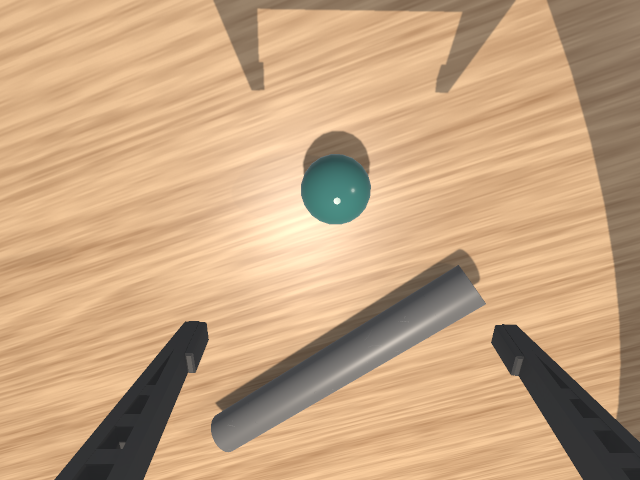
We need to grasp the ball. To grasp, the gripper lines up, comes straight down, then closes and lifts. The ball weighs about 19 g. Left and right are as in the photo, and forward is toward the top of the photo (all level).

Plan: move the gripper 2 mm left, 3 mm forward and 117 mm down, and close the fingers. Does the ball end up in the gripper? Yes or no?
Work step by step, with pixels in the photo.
Open fingertips: (257, 197) and (406, 198)
Their height above the table: 23 mm
Way in: clear.
The fingers overlap it by 17 mm from their tips.
Width at the pads: 37 mm
Once gripped, the pads press on it about 10° from head-on.
Weight: about 19 g
Center of mass: (335, 189), 4 mm horizontally from the middle of where it's gripped
The pads can hold that.
Answer: Yes

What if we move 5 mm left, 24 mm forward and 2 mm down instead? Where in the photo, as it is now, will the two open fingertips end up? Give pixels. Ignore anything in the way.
(180, 254) and (486, 257)

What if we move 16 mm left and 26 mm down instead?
(180, 285) and (417, 287)
